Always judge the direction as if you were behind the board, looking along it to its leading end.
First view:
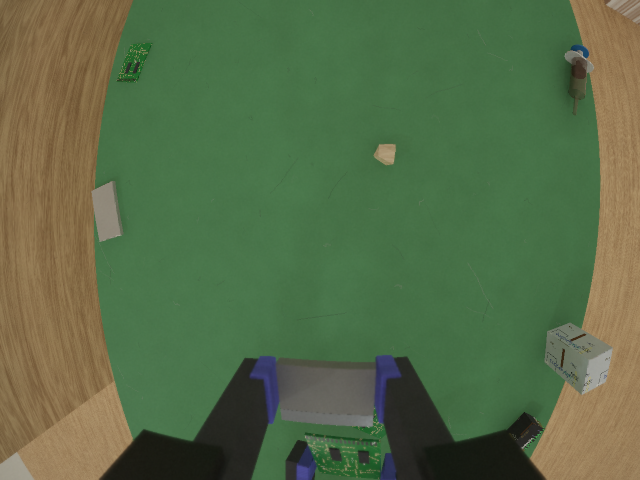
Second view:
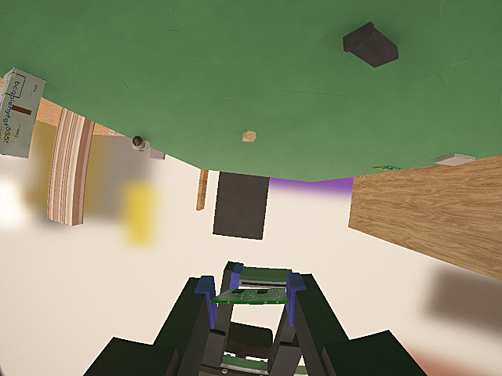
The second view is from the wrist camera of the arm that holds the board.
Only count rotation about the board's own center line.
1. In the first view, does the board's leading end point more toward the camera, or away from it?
Toward
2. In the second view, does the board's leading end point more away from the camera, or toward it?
Away
